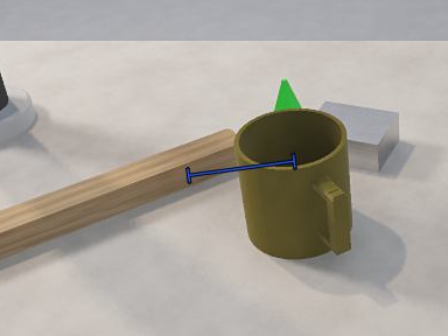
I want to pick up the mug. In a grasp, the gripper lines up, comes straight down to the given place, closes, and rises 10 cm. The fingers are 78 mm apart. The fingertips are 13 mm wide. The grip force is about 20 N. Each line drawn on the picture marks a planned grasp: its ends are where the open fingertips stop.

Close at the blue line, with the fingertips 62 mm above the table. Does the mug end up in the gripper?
Yes
